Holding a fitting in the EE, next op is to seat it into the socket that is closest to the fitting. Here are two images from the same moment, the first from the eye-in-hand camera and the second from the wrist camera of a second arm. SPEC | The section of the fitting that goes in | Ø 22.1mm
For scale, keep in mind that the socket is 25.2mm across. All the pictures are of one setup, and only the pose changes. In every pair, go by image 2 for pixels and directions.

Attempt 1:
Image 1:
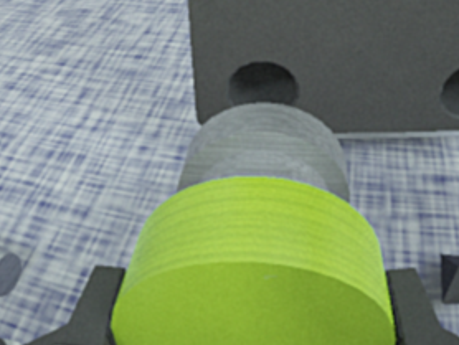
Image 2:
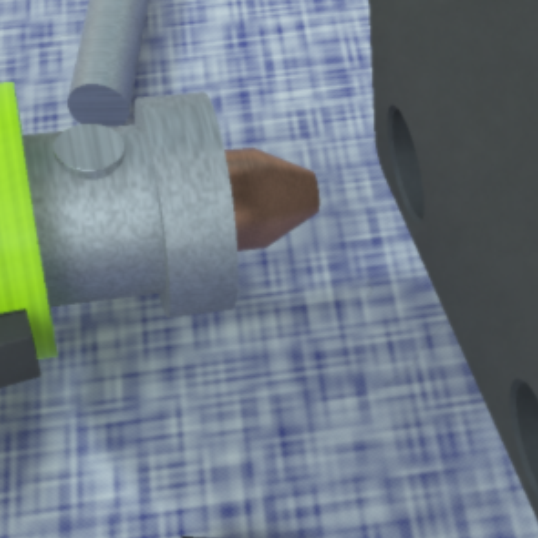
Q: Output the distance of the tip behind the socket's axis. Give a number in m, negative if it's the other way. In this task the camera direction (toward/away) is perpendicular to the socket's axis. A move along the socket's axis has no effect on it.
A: -0.002

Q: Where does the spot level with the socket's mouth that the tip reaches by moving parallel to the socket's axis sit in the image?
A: (407, 169)

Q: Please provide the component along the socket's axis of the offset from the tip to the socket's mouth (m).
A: 0.022 m

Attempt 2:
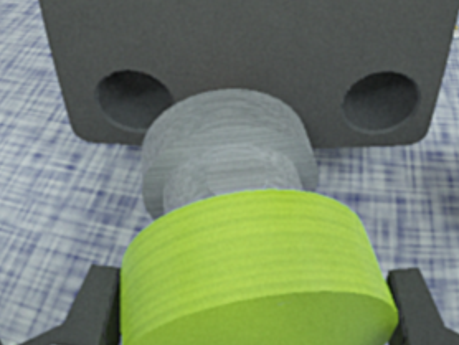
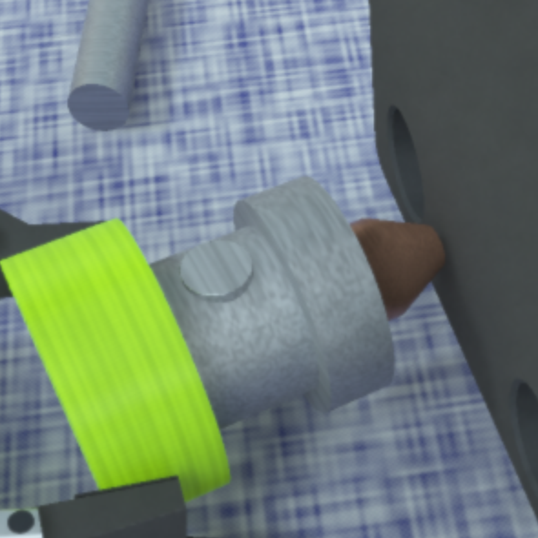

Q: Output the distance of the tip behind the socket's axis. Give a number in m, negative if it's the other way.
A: -0.020

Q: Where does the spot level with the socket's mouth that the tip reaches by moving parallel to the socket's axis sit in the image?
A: (444, 243)

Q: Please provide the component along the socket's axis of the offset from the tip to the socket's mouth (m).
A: 0.002 m

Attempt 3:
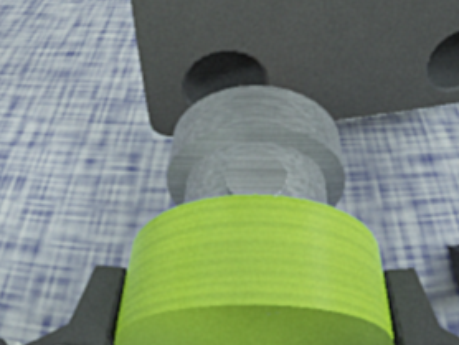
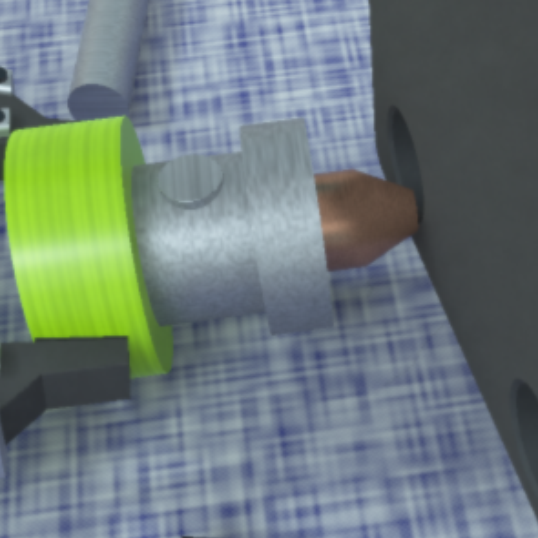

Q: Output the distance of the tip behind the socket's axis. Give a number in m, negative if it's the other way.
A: -0.003

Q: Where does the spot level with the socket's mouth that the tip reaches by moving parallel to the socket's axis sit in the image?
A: (418, 209)

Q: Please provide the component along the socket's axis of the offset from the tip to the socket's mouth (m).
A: 0.001 m
